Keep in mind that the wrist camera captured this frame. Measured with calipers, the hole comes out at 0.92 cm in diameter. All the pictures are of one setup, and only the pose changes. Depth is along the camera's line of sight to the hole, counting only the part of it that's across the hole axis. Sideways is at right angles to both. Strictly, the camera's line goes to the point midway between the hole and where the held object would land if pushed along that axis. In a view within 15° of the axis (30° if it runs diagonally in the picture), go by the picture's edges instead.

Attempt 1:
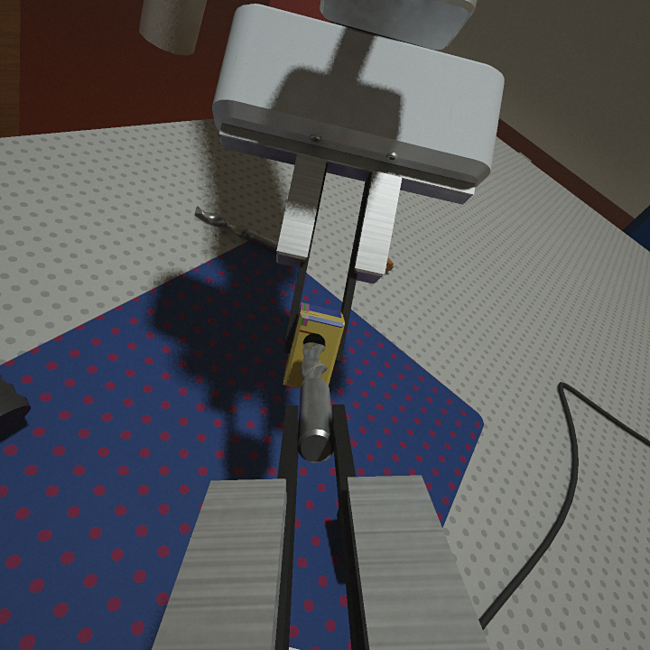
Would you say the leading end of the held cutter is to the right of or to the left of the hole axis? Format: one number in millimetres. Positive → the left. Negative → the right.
0
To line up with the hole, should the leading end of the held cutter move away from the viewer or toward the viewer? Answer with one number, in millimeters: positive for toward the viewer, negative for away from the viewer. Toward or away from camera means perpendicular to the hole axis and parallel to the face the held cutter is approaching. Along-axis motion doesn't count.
0
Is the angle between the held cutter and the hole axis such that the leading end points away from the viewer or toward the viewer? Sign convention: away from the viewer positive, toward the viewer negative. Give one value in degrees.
0
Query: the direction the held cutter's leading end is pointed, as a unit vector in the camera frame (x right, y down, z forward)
[-0.02, -0.27, 0.96]

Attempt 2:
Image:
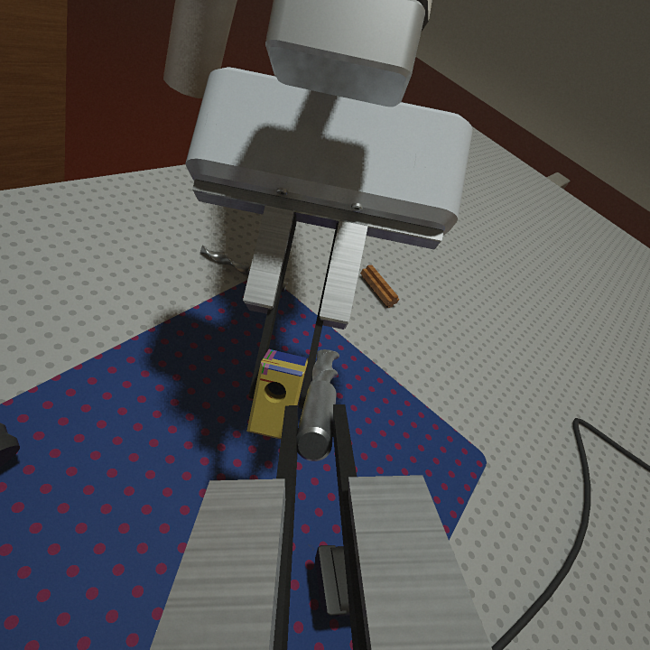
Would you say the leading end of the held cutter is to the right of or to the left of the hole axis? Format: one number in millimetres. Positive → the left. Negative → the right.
-16
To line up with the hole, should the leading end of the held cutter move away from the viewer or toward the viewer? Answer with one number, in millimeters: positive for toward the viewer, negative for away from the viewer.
-23
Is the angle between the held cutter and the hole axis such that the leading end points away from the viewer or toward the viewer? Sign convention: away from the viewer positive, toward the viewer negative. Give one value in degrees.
0
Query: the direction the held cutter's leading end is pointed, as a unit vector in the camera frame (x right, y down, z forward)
[0.06, -0.22, 0.97]

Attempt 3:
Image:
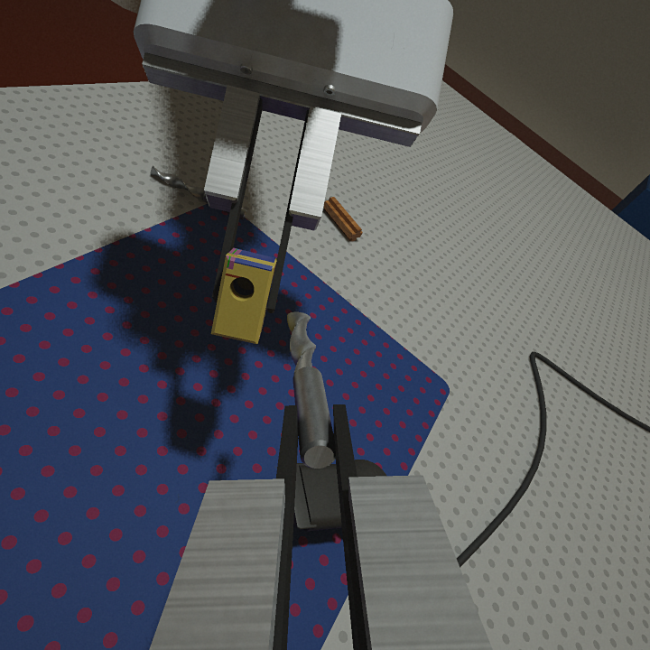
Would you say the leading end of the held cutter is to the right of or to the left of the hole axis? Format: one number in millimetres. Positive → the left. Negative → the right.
-21
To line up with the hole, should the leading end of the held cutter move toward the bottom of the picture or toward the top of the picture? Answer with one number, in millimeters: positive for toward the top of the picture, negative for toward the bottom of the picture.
11
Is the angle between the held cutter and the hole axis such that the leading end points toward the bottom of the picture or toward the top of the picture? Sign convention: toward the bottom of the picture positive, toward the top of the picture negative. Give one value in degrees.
-10
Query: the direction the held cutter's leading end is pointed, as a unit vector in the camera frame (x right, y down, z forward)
[-0.11, -0.45, 0.89]

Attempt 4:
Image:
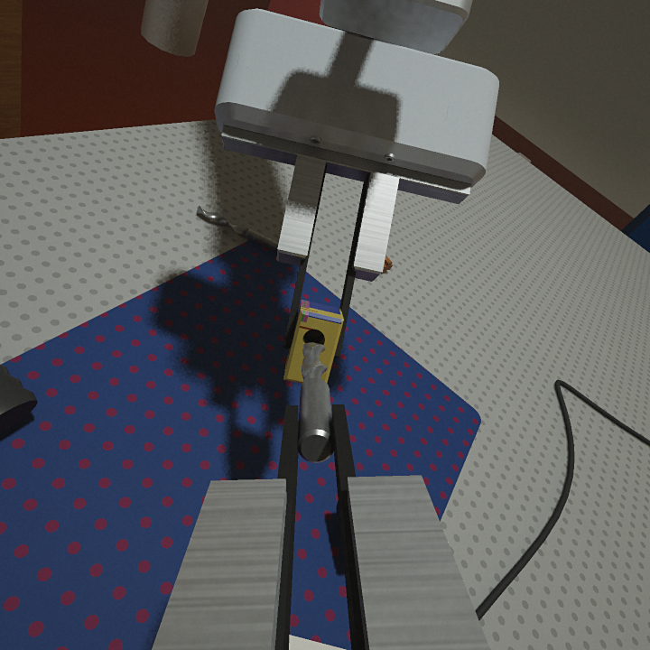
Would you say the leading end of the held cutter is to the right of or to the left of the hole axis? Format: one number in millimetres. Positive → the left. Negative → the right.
0
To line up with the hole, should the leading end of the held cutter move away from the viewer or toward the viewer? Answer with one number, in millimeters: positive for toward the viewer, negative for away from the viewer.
0
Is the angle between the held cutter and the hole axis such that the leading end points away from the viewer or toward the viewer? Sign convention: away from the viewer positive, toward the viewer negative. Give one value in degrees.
0
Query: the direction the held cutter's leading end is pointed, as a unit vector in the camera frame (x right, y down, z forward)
[-0.02, -0.27, 0.96]

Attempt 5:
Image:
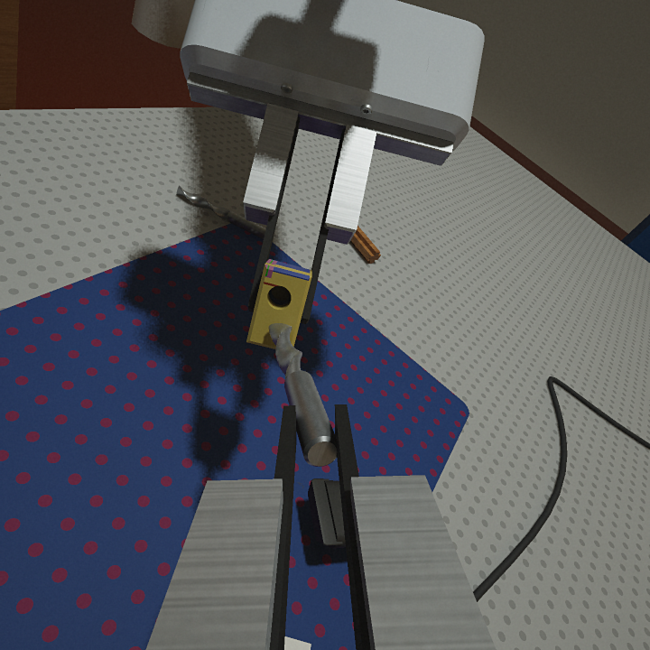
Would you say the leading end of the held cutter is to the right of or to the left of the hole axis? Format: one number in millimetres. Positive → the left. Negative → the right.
0
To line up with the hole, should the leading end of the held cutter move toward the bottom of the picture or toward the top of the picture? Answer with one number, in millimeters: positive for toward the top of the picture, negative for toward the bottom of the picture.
12
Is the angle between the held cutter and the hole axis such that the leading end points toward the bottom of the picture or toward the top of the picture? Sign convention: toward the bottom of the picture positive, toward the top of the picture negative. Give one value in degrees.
-9
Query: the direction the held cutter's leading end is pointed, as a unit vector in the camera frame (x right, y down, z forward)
[-0.21, -0.39, 0.90]

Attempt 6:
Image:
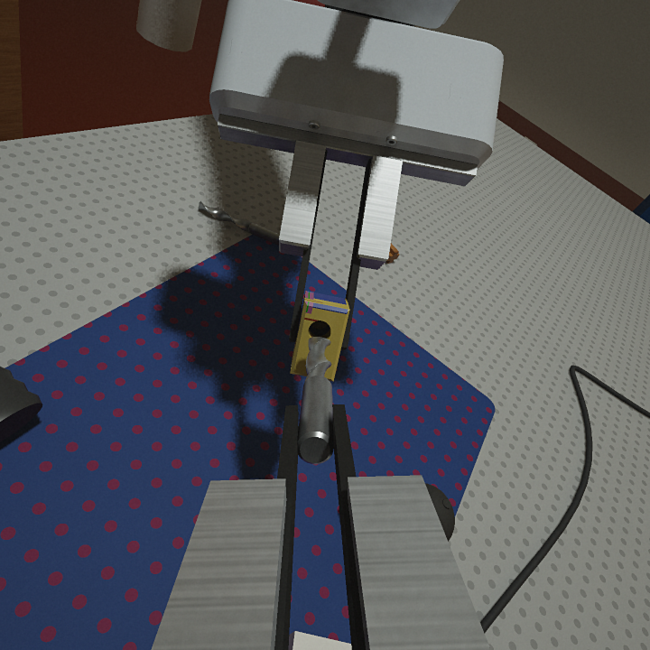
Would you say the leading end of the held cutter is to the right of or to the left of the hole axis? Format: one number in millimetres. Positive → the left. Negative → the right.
0
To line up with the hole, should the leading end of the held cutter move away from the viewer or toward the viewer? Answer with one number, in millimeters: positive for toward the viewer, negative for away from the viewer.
2
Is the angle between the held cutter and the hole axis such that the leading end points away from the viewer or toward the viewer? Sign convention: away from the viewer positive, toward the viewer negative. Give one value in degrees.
-2
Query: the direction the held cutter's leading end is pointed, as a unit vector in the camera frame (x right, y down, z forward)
[0.01, -0.30, 0.95]

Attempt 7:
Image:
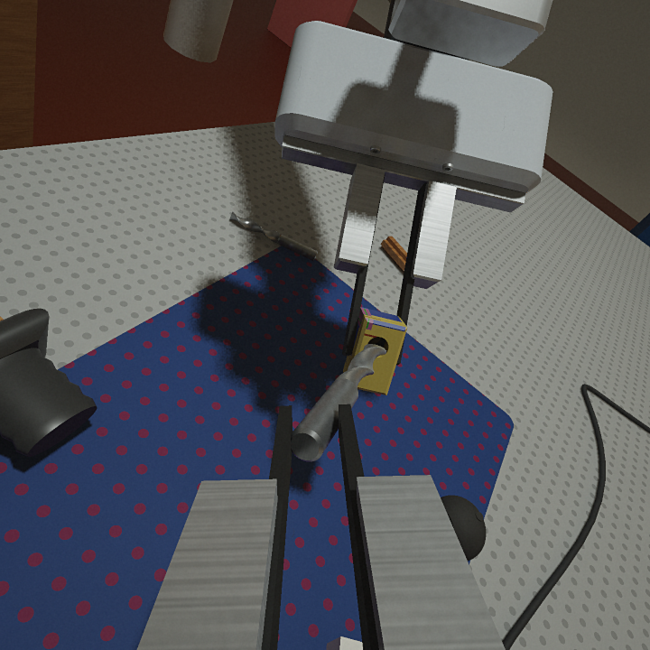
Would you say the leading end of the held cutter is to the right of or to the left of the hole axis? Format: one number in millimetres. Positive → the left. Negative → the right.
1
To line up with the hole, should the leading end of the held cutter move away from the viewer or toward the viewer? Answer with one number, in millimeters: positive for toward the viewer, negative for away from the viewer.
-5
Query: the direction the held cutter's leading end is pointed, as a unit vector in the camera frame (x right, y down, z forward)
[0.32, -0.26, 0.91]

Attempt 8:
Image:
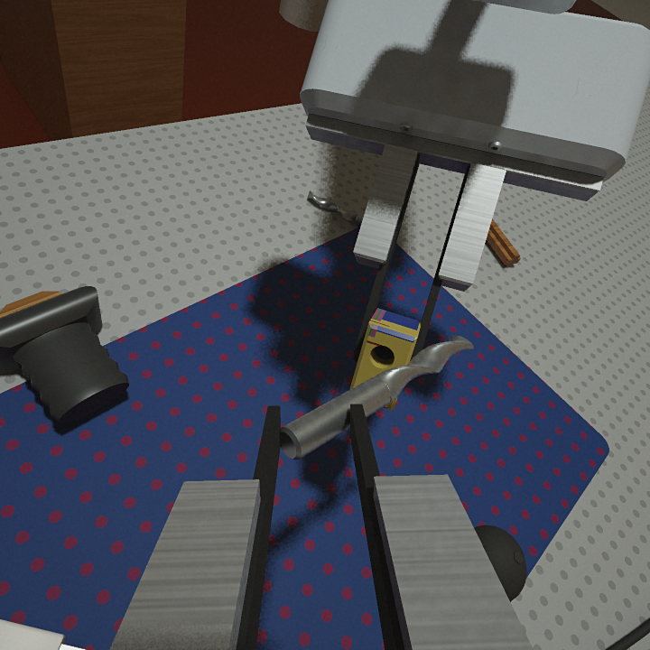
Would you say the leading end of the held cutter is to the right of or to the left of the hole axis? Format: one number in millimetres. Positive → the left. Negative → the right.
-26
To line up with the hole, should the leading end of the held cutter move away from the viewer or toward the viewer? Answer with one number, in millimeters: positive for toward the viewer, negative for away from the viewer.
-13
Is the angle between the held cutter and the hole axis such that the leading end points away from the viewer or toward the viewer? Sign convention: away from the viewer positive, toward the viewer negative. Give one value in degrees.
-11
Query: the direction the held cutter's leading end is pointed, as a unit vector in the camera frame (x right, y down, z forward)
[0.73, -0.31, 0.61]
